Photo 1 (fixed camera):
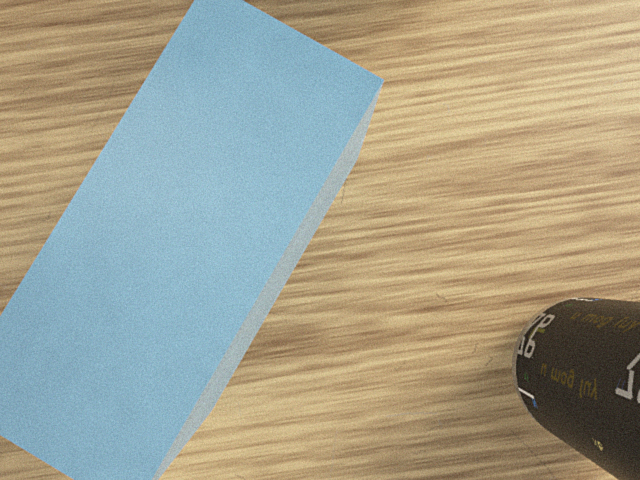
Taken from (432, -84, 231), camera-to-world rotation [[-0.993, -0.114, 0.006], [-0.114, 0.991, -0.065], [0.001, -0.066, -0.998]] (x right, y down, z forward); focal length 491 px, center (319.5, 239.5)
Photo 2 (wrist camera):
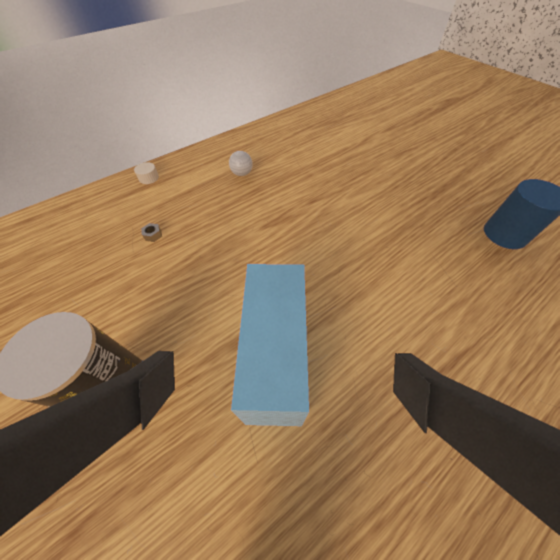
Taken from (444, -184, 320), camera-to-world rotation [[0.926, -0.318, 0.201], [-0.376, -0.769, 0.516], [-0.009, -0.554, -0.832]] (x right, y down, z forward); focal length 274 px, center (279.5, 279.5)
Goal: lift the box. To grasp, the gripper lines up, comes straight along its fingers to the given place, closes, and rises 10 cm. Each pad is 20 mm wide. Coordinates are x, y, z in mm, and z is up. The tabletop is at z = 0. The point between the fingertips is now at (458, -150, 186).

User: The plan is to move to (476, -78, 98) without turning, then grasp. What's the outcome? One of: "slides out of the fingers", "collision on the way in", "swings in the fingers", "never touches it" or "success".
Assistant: success

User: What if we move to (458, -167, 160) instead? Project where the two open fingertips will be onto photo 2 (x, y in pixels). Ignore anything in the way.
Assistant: (196, 414) and (395, 417)

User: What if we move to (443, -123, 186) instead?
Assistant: (136, 331) and (337, 333)
